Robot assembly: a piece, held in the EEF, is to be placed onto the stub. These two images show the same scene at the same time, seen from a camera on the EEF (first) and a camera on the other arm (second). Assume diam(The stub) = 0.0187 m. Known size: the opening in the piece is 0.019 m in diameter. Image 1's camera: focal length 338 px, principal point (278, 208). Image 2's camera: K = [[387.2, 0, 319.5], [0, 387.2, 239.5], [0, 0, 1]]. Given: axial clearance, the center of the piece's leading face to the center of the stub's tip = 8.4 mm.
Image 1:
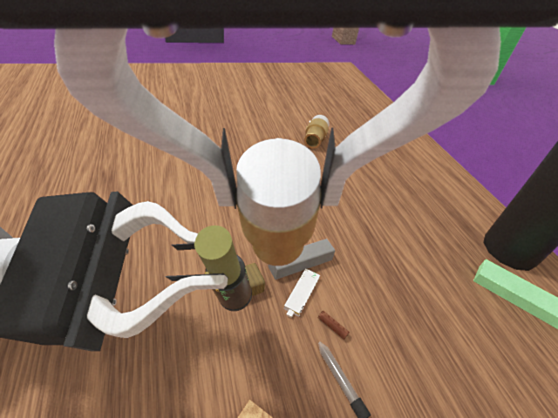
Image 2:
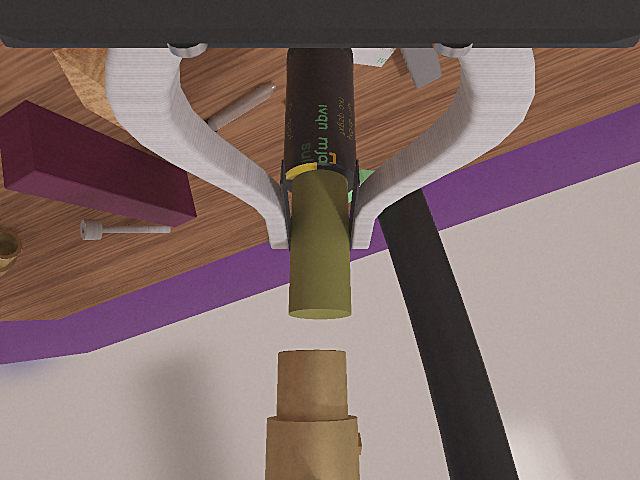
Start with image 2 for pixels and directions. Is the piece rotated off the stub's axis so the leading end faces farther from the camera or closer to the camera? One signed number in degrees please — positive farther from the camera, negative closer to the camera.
-0.2
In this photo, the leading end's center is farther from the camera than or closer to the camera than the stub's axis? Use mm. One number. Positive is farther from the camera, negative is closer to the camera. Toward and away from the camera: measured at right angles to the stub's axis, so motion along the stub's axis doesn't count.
32.8
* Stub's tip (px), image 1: (213, 241)
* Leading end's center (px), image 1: (278, 241)
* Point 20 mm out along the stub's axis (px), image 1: (205, 223)
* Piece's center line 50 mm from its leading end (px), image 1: (278, 181)
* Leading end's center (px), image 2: (312, 352)
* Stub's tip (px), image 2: (320, 314)
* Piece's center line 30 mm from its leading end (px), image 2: (312, 443)
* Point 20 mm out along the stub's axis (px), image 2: (320, 386)
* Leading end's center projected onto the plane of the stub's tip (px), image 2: (312, 329)
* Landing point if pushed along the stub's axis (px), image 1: (278, 248)
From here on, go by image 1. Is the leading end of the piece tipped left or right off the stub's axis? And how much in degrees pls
Left, 0.4°
